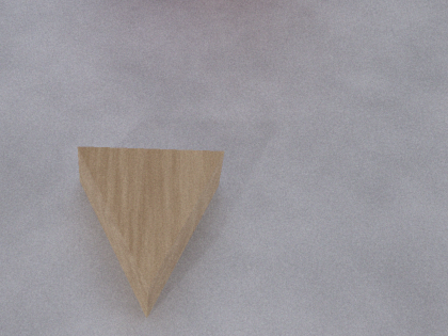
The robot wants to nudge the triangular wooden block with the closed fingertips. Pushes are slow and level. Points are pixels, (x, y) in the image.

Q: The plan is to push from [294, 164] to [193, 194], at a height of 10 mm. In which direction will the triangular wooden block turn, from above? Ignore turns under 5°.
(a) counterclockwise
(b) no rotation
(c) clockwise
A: a
